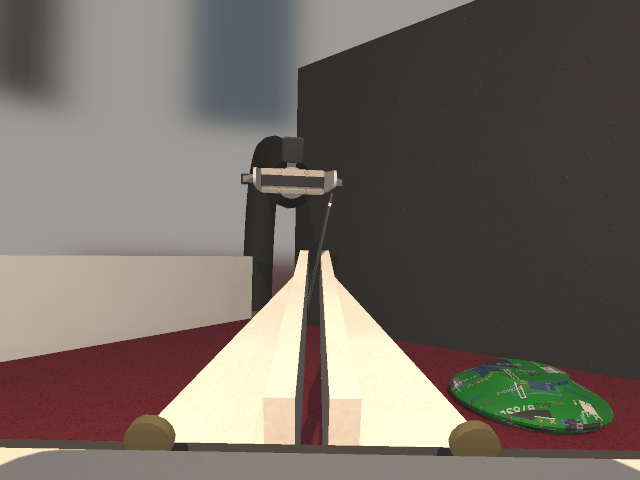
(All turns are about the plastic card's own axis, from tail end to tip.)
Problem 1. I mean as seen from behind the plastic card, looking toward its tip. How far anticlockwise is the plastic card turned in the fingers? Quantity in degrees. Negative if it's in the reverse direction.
-11.1
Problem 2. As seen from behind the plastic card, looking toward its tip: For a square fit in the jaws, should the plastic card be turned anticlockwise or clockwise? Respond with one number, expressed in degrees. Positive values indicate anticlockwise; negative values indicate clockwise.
11.1
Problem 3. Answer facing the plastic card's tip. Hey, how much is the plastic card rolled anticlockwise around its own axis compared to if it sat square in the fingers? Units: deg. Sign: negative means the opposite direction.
11.1
